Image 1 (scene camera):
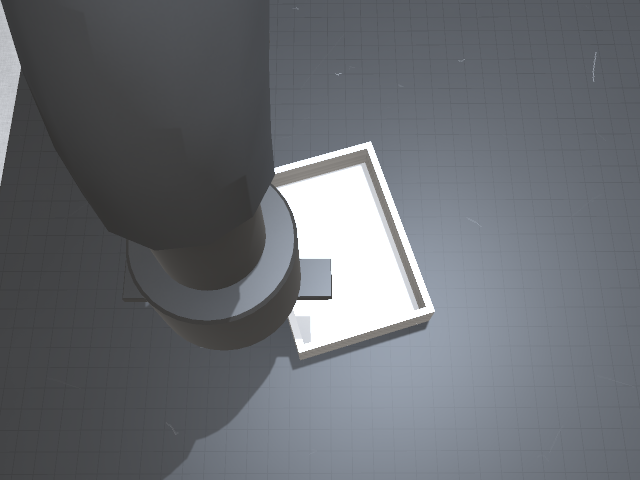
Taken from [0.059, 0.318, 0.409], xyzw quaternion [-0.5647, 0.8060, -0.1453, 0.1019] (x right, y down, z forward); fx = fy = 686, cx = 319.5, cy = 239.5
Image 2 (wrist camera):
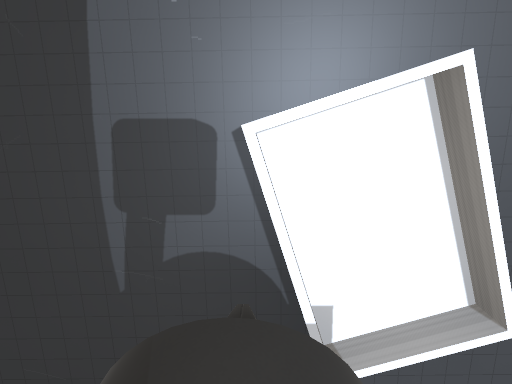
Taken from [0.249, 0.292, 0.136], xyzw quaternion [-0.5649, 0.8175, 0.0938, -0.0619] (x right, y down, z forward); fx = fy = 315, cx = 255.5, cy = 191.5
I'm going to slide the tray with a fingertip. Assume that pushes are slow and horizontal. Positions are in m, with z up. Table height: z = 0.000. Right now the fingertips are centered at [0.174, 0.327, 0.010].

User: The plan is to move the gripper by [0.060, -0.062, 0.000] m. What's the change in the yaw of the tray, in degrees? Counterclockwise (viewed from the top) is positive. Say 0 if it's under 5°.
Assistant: -30

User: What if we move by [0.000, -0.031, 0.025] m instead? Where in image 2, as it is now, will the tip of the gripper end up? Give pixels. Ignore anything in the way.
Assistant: [319, 322]

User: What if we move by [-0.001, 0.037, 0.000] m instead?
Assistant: [168, 335]
